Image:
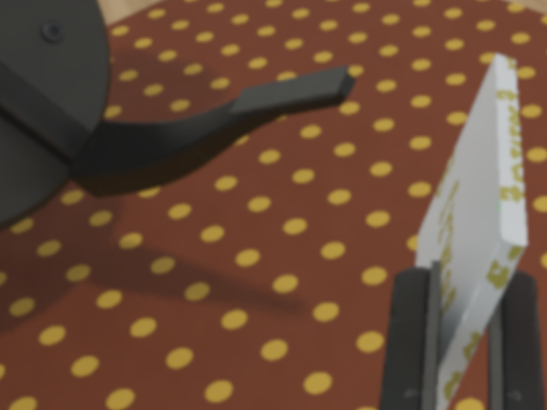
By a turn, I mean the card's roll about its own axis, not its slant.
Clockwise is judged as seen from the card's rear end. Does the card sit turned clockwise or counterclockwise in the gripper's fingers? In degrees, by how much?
19° clockwise
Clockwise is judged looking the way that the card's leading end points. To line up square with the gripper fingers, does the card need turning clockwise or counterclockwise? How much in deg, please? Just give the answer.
19° counterclockwise
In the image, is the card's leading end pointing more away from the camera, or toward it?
Away
